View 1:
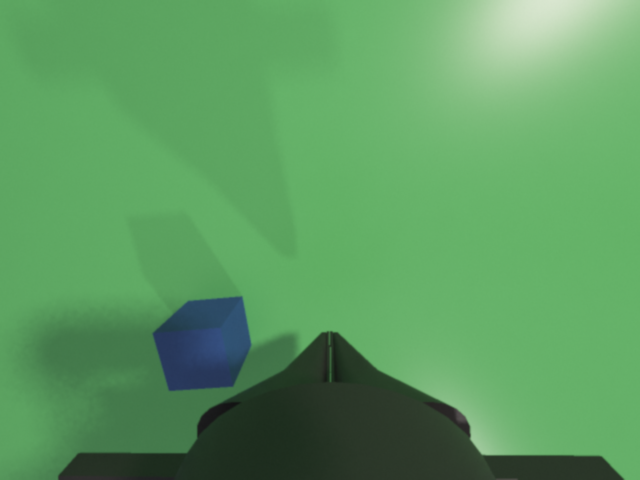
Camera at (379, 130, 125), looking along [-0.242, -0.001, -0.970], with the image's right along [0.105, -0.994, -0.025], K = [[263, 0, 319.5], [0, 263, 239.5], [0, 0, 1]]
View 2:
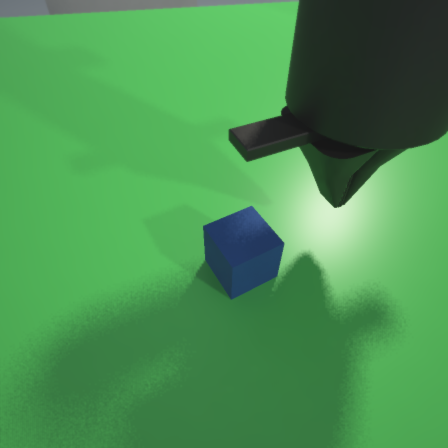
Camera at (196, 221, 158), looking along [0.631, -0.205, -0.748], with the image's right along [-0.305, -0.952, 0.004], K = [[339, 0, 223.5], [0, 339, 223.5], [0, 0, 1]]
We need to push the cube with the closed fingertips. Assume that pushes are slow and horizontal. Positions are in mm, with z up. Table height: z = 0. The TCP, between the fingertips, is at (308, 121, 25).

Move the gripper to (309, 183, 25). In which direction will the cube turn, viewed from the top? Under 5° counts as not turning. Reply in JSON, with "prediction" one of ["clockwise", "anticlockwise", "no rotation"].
{"prediction": "anticlockwise"}

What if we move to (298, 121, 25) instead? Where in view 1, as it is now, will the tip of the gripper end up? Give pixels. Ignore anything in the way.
(327, 363)
